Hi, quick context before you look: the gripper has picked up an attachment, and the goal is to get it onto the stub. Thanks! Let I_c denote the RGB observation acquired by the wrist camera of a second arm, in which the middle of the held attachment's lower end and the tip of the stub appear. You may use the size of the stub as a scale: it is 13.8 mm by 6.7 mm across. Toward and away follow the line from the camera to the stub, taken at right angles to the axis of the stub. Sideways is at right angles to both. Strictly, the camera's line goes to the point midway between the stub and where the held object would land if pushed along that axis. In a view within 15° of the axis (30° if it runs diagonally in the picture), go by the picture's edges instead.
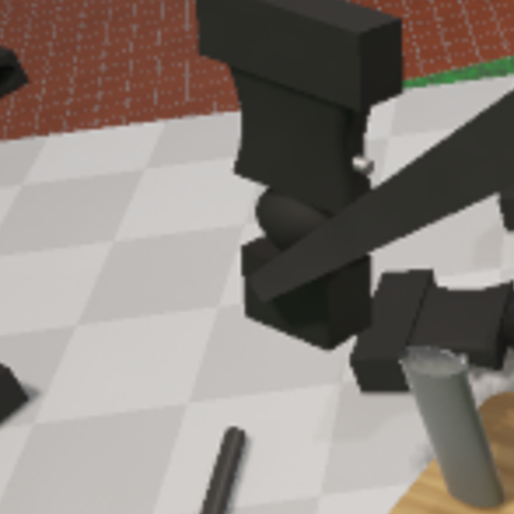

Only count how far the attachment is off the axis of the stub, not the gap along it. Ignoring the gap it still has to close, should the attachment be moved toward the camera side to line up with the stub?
Yes

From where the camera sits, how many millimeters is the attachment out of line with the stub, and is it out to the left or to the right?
17.8 mm, to the left

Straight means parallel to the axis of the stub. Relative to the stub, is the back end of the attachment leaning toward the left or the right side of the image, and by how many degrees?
Toward the right side, 16 degrees

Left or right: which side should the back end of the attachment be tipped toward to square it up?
Left

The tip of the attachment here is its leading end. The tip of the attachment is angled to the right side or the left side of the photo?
It is angled to the left side.

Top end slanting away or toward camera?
away
